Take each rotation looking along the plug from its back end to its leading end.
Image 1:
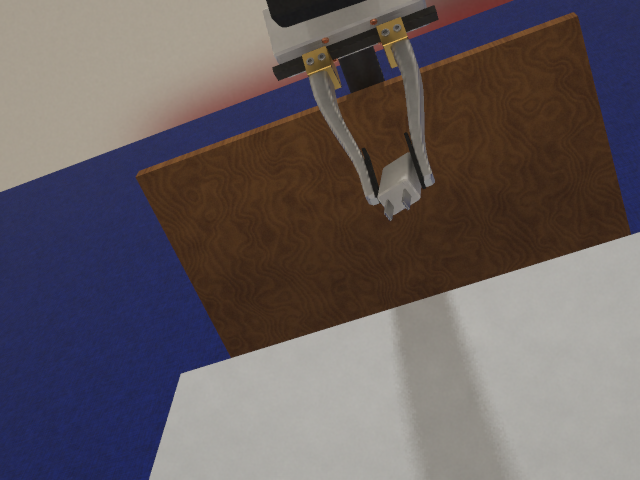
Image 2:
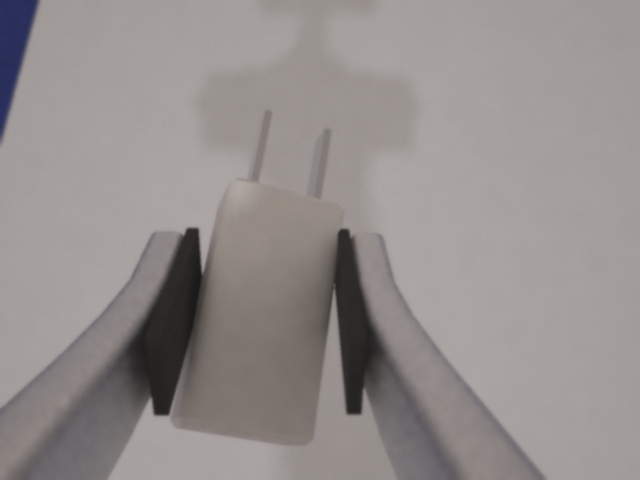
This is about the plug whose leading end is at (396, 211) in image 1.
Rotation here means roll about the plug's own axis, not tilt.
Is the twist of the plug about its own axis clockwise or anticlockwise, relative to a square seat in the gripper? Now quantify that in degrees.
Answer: 16.6° clockwise
